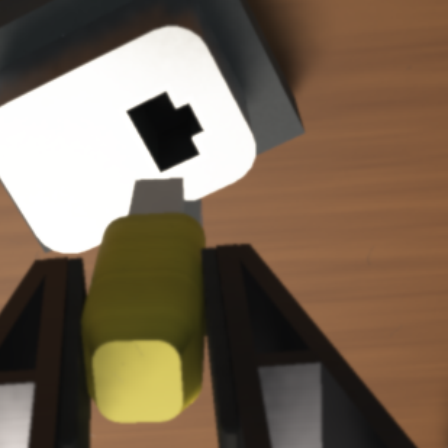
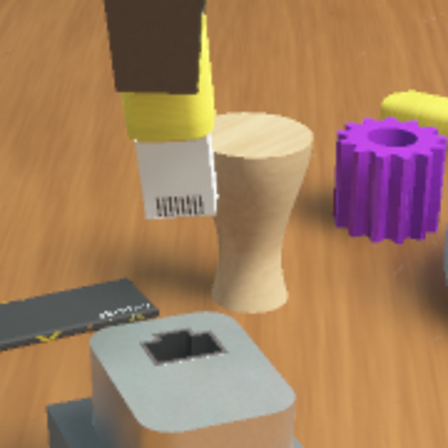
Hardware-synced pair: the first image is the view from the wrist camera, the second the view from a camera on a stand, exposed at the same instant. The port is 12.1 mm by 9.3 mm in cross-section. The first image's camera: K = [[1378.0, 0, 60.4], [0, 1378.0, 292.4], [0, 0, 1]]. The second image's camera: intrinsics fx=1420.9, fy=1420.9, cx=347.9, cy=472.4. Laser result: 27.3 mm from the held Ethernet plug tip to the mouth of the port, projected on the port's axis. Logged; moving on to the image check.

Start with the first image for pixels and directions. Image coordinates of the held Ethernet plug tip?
[162, 217]
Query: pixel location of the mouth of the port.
[163, 132]
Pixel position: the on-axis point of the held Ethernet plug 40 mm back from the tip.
[141, 355]
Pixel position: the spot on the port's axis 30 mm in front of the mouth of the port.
[170, 225]
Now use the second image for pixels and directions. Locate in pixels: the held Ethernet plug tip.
[182, 208]
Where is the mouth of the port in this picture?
[183, 347]
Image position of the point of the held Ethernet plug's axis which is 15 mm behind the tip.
[171, 125]
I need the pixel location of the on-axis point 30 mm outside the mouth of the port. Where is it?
[181, 190]
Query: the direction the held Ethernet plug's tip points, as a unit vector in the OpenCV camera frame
[0.04, 0.77, 0.63]
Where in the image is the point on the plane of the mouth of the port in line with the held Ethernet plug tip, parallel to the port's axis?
[183, 350]
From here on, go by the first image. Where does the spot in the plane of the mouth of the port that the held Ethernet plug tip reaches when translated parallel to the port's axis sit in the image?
[156, 133]
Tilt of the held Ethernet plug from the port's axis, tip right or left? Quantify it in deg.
right, 5°
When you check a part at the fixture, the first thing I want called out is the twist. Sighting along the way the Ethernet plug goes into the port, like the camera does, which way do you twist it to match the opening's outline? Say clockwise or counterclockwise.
counterclockwise
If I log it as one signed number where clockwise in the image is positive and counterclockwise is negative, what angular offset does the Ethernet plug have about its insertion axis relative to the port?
23°
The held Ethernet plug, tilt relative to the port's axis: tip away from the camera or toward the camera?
away
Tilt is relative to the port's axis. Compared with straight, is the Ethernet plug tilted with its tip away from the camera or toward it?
It's tilted with its tip away from the camera.
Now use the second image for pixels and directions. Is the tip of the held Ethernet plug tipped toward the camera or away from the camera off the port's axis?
away
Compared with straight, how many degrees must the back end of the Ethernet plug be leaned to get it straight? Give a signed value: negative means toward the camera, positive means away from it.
+4°
